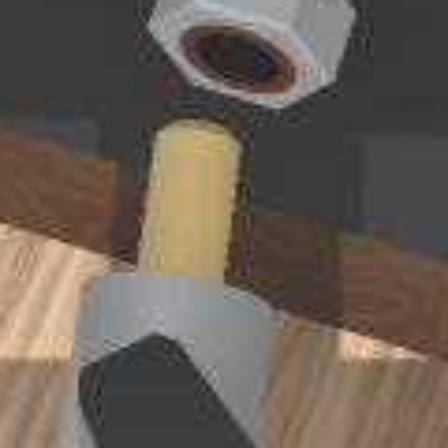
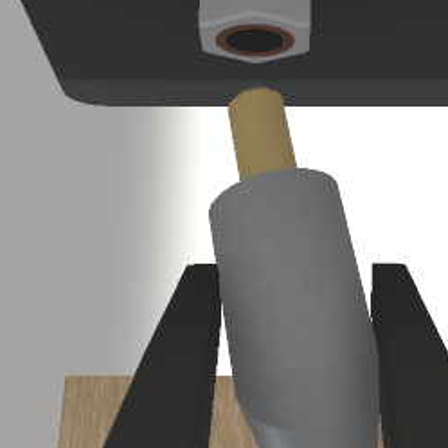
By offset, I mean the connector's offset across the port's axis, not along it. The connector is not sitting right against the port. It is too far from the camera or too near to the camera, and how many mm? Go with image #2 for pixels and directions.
Too far from the camera, by 0.7 mm.
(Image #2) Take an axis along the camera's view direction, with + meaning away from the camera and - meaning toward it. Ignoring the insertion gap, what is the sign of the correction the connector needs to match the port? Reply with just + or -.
-
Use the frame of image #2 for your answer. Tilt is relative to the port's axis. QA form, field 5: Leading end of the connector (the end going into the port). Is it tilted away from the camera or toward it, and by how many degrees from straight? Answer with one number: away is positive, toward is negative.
11°
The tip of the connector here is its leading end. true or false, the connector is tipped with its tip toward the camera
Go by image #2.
false
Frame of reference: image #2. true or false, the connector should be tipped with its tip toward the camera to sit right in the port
true
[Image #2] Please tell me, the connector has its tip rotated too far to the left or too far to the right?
Too far to the left.
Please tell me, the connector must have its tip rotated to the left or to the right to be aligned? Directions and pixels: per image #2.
To the right.
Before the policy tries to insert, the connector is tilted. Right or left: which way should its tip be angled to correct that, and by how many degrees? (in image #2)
Right, 11 degrees
